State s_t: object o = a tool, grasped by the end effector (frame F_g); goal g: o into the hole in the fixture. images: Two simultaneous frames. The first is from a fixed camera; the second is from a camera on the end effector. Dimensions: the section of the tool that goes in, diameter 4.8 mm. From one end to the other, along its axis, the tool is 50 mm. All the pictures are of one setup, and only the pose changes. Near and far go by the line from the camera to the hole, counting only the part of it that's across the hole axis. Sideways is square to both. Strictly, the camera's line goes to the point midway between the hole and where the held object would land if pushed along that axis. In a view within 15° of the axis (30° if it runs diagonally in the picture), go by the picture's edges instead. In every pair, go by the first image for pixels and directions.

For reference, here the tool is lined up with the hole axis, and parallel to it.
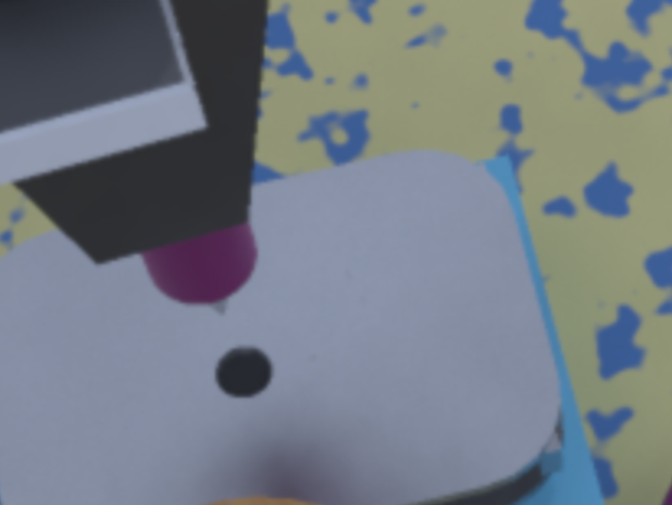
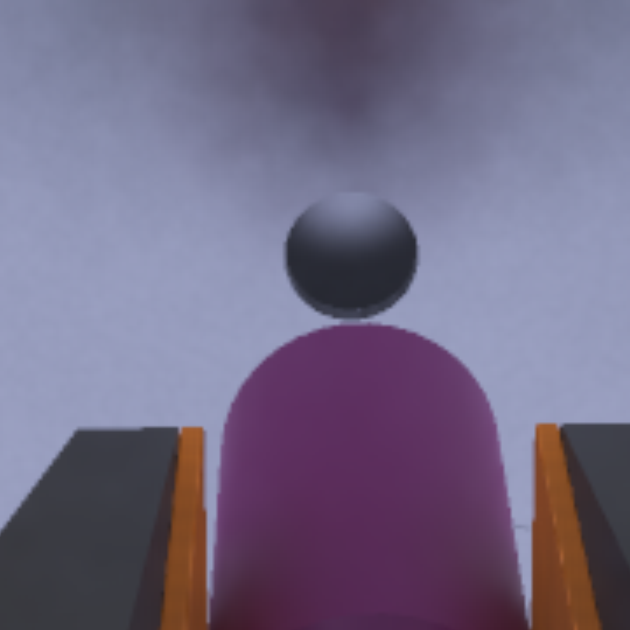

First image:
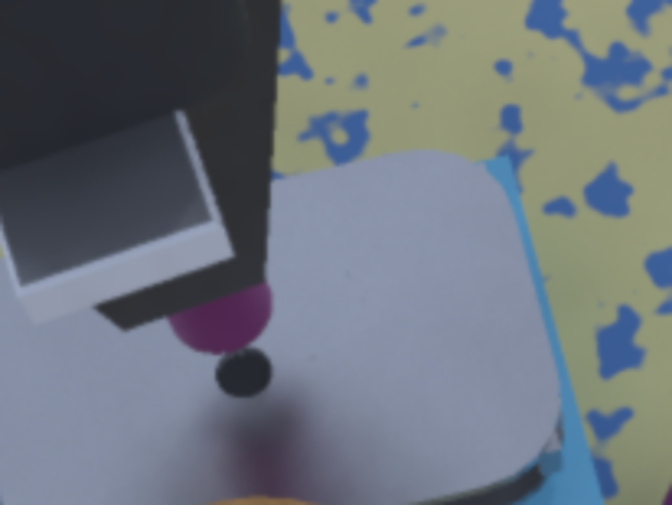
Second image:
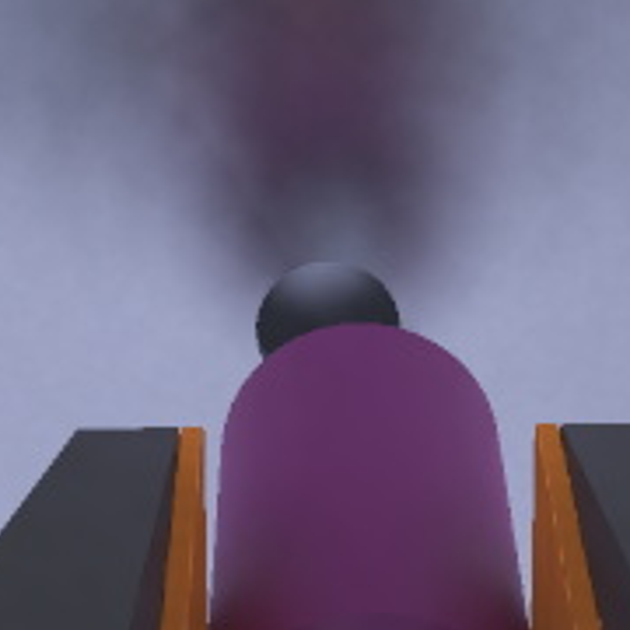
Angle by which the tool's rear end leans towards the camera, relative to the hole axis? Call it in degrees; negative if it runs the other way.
+2
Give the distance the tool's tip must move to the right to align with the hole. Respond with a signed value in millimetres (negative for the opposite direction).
-0.5
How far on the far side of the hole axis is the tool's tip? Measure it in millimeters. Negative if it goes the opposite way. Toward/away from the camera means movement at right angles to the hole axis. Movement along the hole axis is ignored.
+1.3
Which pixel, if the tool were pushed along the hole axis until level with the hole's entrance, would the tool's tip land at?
(244, 362)

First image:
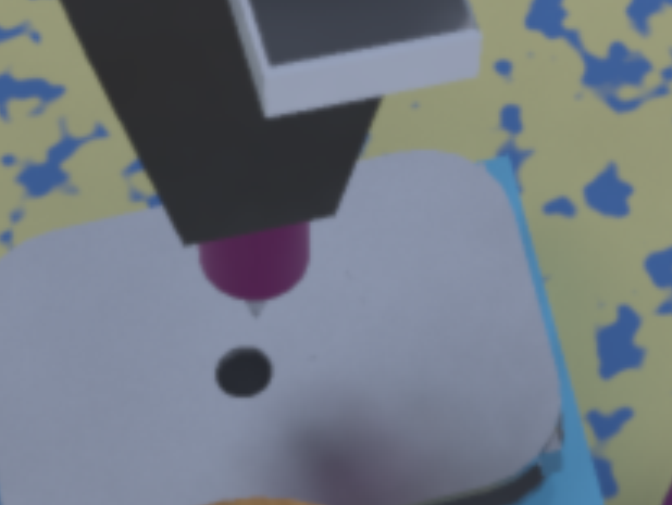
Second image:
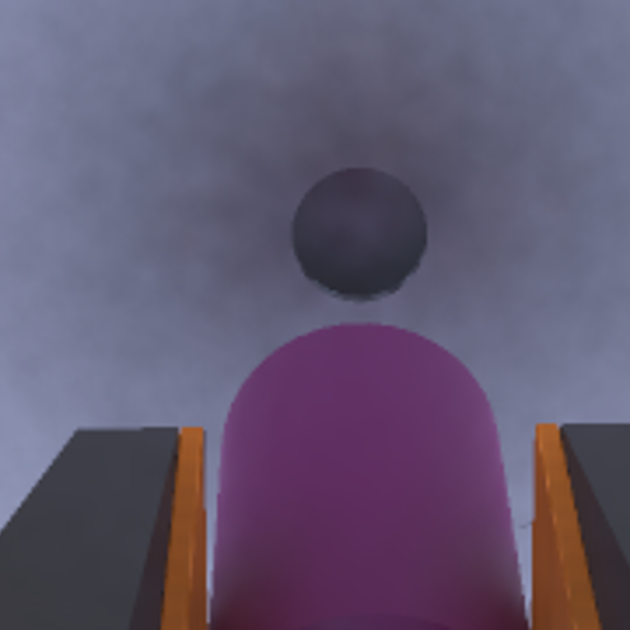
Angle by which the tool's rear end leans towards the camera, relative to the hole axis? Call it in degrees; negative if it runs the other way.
0
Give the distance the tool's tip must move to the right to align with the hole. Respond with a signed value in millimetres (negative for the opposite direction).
-3.9
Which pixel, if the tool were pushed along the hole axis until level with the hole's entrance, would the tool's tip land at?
(273, 365)

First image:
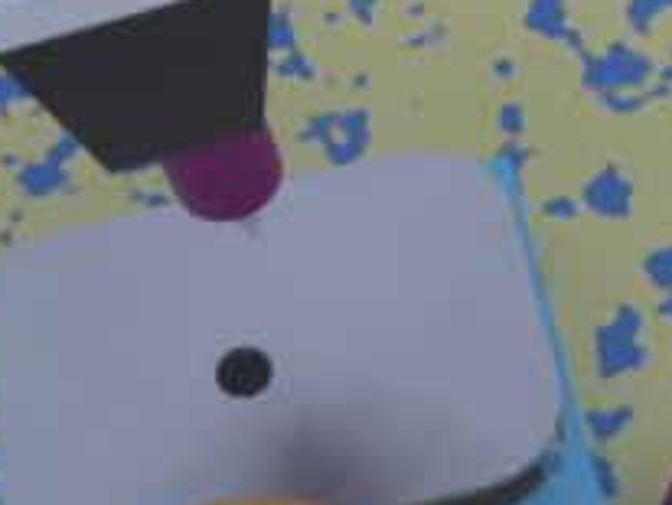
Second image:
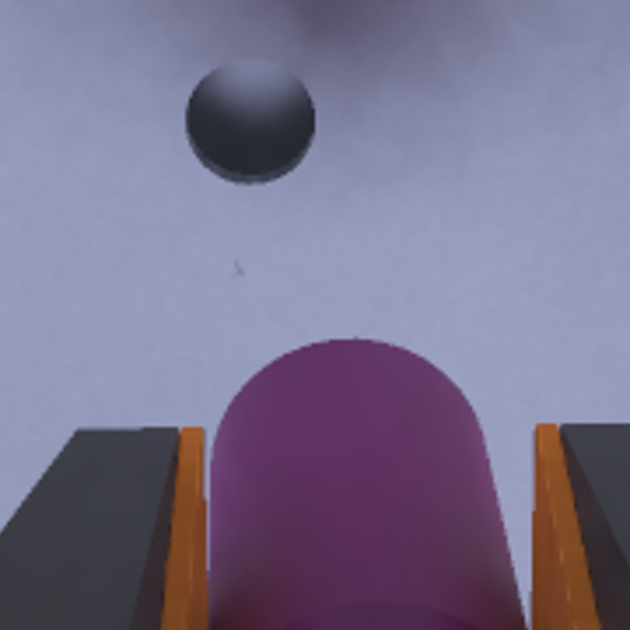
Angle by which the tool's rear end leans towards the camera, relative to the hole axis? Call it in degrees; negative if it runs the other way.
-1
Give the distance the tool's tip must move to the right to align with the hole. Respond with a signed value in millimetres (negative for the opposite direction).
-6.9
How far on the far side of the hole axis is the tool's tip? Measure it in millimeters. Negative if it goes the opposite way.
+4.7
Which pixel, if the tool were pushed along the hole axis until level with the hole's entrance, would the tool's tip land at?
(283, 326)

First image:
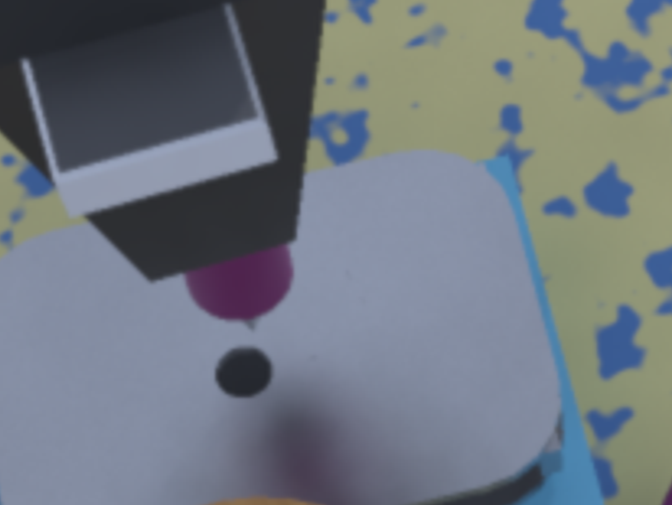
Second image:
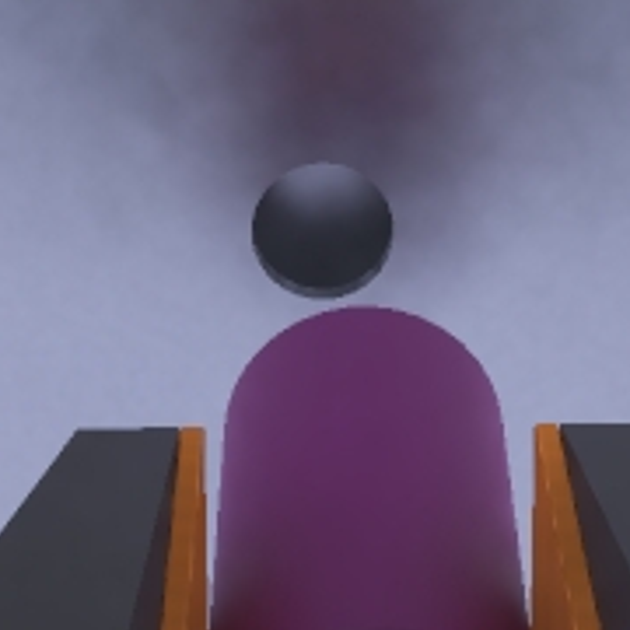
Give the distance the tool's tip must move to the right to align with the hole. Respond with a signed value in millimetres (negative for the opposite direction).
-3.0
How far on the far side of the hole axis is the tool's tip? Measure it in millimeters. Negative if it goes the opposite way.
+1.8
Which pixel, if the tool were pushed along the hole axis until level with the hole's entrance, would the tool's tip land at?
(261, 353)
